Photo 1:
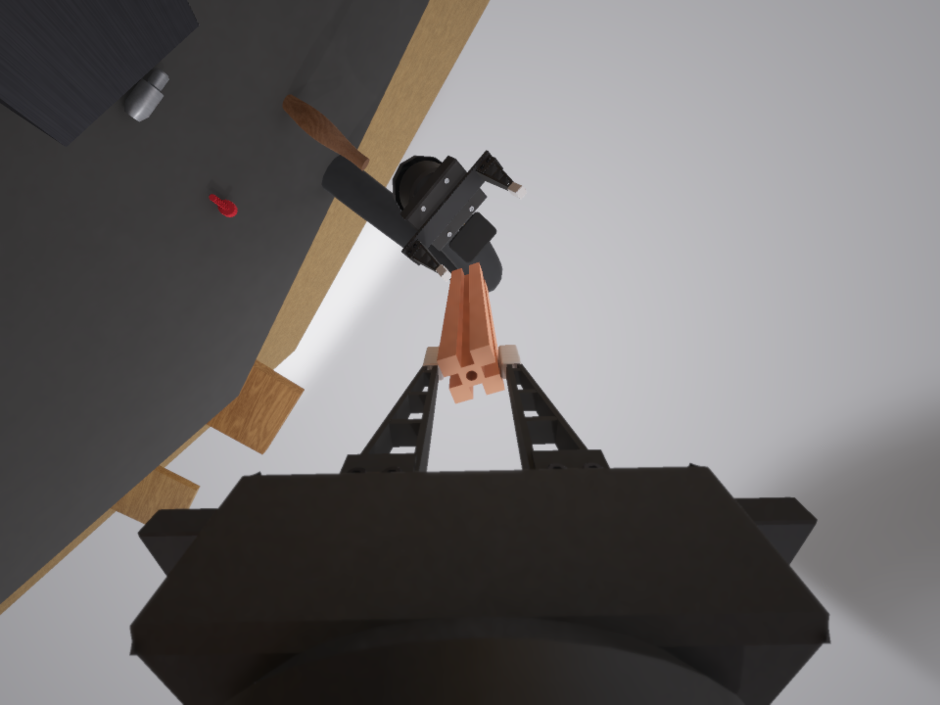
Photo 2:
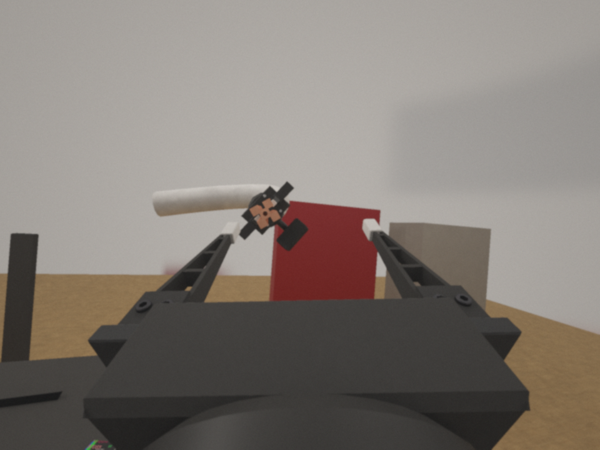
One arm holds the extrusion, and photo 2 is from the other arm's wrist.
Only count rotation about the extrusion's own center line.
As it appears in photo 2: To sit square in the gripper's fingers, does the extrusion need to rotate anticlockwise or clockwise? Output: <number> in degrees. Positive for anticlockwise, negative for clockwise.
17
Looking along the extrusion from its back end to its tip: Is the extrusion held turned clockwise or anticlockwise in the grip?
anticlockwise
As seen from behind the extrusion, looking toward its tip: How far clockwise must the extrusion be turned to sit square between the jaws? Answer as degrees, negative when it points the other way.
17
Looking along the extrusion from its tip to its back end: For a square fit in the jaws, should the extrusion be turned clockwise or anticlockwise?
anticlockwise
